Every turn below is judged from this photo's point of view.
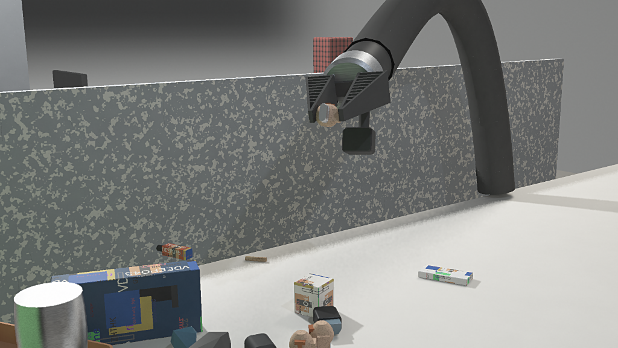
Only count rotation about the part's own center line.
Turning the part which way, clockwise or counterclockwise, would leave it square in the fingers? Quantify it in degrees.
Counterclockwise, 7°

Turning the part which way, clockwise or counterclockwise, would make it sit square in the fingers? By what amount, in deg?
Counterclockwise, 7°

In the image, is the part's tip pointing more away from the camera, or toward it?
Toward
